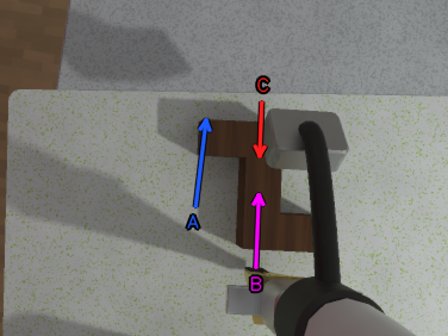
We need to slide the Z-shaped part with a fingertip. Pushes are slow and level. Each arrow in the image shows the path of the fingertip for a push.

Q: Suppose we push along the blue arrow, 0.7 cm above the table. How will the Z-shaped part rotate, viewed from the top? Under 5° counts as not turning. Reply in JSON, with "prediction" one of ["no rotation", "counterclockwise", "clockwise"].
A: {"prediction": "clockwise"}
